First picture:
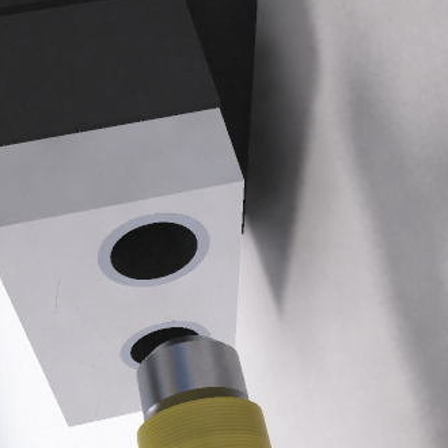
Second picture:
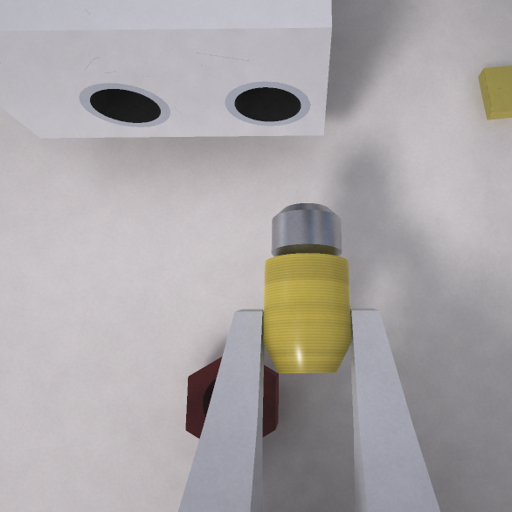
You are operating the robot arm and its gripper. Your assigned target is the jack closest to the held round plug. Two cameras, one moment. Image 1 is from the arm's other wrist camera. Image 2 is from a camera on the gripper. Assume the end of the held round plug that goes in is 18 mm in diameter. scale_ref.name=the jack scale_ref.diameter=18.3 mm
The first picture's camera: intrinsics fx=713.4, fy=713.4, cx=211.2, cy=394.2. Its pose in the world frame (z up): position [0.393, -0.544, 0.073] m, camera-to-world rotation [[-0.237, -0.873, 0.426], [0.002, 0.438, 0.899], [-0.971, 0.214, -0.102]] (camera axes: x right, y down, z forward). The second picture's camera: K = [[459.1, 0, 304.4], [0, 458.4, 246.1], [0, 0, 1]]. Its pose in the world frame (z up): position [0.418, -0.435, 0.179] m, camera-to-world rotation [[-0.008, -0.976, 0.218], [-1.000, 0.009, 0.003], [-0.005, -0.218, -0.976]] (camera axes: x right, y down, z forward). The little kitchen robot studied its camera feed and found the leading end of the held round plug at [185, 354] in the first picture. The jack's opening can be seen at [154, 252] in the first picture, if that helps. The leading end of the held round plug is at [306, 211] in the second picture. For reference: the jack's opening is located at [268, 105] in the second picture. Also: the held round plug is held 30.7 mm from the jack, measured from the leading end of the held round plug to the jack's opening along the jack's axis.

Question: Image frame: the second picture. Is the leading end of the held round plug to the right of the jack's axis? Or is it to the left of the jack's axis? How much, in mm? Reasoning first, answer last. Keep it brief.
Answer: Tip at [306, 211], jack at [268, 105]
Gap along the axis ≈ 30.7 mm
Pushed straight in, it lands at [305, 105]
Its miss has a component of 37.4 px right
Scale that way ≈ 3.62 px/mm
Offset = 37.4 / 3.62 = 10.3 mm
Answer: 10.3 mm right

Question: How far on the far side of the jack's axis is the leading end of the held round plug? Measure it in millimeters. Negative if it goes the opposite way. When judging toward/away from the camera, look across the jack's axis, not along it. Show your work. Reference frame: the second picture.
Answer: The second picture: tip at [306, 211], jack at [268, 105]
The first picture: tip at [185, 354], jack at [154, 252]
Let g be the gap along the axis, d the offset away from the second picture's camera, and s the offset to the right in the second picture
s ≈ 10.3 mm
In the second picture it looks 26.2 mm out along the axis: 0.87 g + 0.49 d - 0.02 s = 26.2
In the first picture it looks 0.8 mm across the axis (right is positive): 0.99 d + 0.13 s = 0.8
Solving: g = 30.7 mm, d = -0.5 mm
Answer: -0.5

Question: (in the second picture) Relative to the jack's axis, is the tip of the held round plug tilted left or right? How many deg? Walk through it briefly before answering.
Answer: Tip at [306, 211]
30 mm back along its center line: [307, 327]
If it were straight, that would be at [307, 327]
The difference has a component of 0.6 px left
At about 4.07 px/mm, that's 0.6 / 4.07 = 0.1 mm
Its rear end leans asin(0.1 / 30) = 0° that way
Answer: 0°

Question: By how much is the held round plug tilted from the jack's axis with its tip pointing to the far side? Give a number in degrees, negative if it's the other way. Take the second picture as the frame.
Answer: 3
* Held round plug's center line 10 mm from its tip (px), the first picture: [195, 405]
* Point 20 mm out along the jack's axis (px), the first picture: [175, 333]
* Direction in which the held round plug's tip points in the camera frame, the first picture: [-0.19, -0.88, 0.43]
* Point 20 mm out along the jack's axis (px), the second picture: [267, 173]
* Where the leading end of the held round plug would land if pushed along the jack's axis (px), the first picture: [149, 219]

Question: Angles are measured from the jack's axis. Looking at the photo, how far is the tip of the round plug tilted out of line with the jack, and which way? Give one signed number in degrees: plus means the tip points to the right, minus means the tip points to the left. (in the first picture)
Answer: 3°

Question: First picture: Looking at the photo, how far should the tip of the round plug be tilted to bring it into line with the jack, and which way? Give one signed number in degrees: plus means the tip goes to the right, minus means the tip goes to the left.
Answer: -3°
